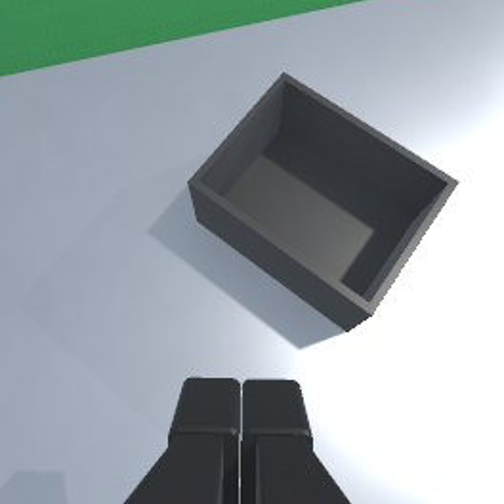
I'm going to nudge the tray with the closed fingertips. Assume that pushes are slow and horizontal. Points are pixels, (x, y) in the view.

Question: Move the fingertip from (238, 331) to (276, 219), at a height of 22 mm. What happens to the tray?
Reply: It slides, and turns clockwise by about 15° (seen from above).
